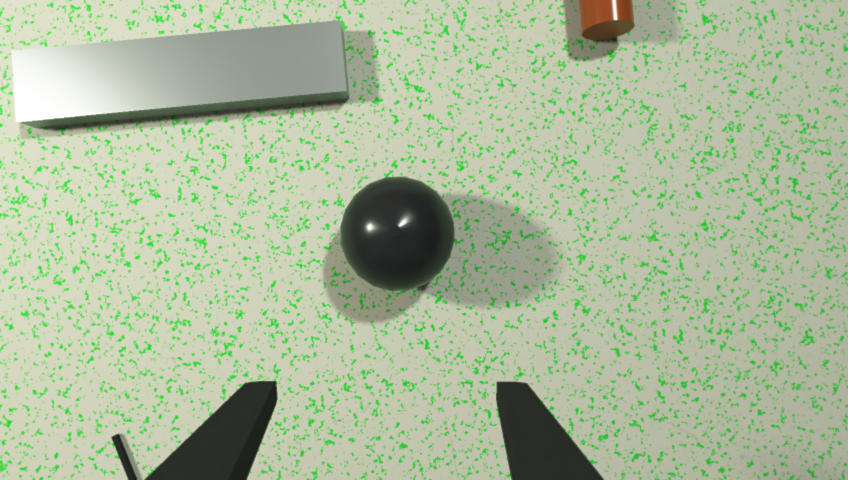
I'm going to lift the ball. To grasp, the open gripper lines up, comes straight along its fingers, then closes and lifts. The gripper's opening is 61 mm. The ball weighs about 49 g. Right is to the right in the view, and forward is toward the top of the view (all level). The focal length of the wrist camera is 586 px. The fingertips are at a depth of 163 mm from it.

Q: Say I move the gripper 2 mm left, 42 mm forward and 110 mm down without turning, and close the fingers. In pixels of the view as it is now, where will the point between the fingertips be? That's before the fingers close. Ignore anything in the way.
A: [396, 247]

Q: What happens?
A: It's held firmly, and lifts cleanly.
